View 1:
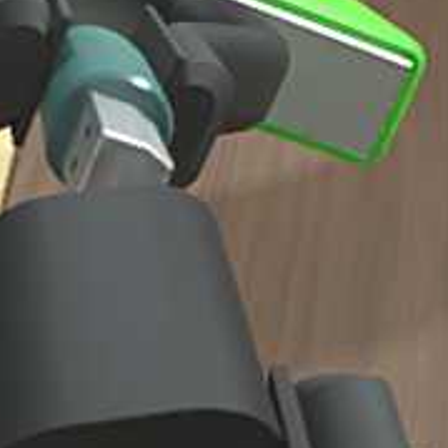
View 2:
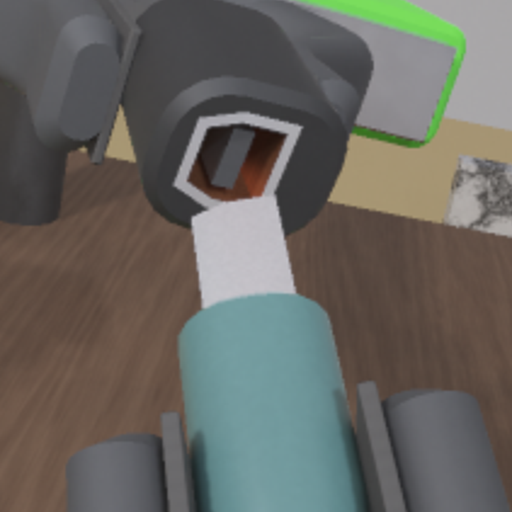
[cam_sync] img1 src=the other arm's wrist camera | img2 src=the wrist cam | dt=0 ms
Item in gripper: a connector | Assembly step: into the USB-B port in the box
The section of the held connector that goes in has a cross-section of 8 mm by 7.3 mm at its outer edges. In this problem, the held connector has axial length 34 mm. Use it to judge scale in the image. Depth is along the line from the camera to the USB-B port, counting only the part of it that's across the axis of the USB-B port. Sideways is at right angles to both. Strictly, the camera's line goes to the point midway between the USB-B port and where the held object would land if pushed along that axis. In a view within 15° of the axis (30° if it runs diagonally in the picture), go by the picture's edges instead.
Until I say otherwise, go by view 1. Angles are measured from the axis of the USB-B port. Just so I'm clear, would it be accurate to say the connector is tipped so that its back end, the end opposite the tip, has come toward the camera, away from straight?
No
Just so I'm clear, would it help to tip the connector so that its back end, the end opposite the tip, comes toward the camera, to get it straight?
Yes
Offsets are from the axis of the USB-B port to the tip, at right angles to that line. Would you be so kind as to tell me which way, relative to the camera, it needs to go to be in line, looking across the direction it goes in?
Toward the camera
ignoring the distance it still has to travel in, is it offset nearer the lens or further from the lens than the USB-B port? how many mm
further from the lens, 1.2 mm
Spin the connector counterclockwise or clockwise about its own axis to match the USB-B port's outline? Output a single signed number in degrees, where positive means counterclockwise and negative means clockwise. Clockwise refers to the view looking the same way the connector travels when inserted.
-28
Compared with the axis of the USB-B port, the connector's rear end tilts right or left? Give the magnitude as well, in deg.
Left, 2°
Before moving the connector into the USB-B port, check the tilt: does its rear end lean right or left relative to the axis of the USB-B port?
Left
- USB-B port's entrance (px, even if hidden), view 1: (116, 258)
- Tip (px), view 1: (124, 182)
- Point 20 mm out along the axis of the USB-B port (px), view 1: (91, 121)
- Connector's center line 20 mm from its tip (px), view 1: (101, 112)
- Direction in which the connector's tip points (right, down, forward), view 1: [0.02, 0.30, -0.96]
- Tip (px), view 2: (236, 230)
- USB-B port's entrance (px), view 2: (234, 163)
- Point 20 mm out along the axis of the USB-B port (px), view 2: (285, 283)
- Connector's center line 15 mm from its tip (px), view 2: (259, 371)
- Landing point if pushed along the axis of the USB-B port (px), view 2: (212, 168)
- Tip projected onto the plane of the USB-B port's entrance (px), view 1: (142, 264)
